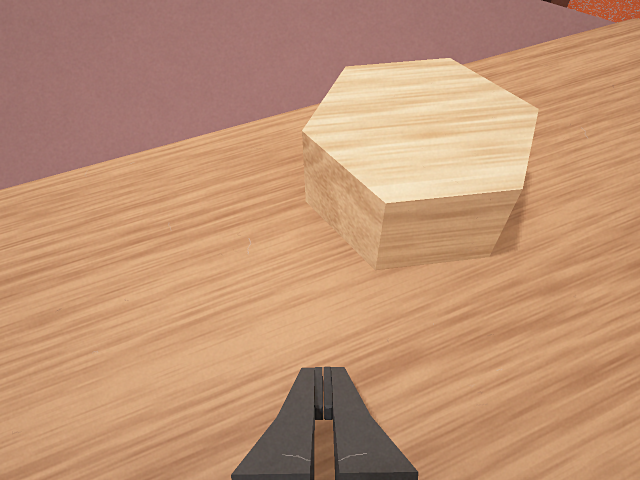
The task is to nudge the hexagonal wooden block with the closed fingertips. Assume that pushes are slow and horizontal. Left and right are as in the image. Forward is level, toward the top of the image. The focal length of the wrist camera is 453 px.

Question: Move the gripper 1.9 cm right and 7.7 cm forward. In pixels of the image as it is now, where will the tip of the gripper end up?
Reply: [371, 173]

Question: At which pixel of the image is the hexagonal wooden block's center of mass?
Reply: [414, 158]

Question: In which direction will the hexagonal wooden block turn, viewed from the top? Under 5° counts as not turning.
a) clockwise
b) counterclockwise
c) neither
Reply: a
